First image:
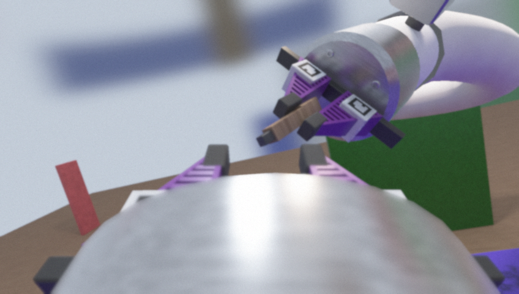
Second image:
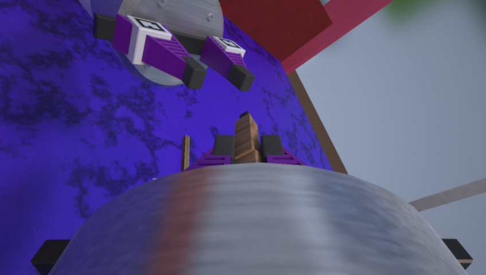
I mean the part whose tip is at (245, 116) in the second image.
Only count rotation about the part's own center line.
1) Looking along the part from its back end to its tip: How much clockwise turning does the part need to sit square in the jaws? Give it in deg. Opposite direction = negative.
32
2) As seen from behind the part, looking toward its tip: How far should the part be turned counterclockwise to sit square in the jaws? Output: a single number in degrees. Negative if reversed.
-32
